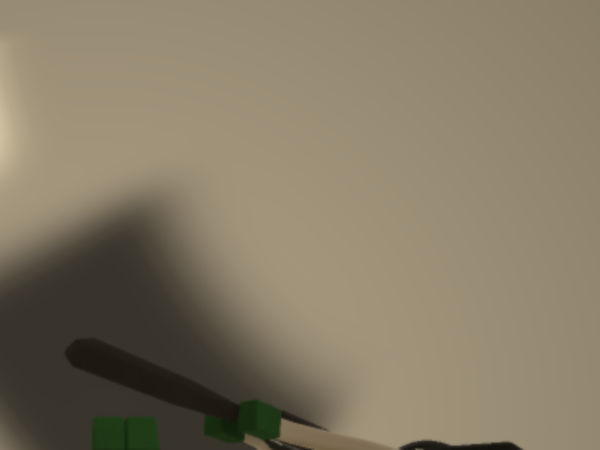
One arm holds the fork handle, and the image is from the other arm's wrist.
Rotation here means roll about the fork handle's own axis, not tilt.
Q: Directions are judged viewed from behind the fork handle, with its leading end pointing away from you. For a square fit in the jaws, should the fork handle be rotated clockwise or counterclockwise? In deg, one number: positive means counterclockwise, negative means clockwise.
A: 26
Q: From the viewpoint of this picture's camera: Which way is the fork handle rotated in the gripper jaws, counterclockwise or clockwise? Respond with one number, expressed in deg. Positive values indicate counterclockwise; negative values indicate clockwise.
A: 26
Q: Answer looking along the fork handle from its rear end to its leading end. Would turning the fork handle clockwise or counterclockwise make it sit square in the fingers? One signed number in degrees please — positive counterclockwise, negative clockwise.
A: 26
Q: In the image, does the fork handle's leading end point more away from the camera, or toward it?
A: toward
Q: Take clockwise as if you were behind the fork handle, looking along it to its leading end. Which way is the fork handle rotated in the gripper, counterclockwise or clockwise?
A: clockwise
